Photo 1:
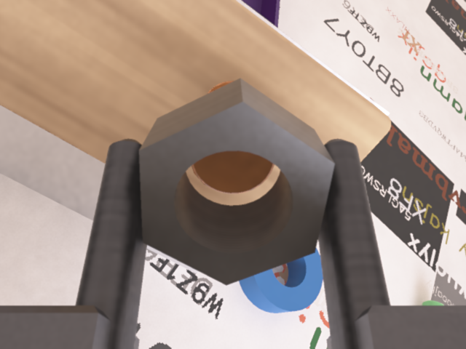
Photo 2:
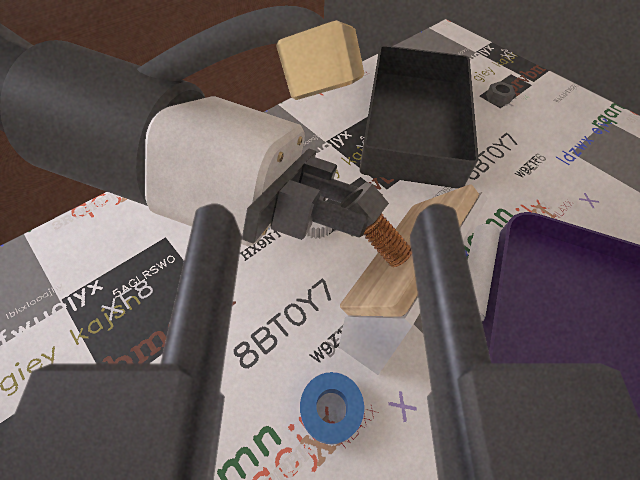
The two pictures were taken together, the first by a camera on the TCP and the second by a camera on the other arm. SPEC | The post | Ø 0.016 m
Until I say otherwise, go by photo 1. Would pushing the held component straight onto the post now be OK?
Yes. It's lined up and straight, so push it straight on.
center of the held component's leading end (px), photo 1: (233, 164)
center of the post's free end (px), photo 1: (233, 157)
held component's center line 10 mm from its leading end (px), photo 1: (233, 192)
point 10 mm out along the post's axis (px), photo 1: (233, 184)
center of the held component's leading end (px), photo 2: (367, 218)
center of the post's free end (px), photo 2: (370, 221)
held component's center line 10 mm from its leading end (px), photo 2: (355, 204)
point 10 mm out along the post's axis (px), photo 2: (358, 208)
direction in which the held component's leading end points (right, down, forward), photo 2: [0.66, 0.72, 0.23]
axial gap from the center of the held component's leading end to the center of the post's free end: 2.5 mm
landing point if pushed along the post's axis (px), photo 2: (370, 221)
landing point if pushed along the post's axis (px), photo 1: (233, 158)
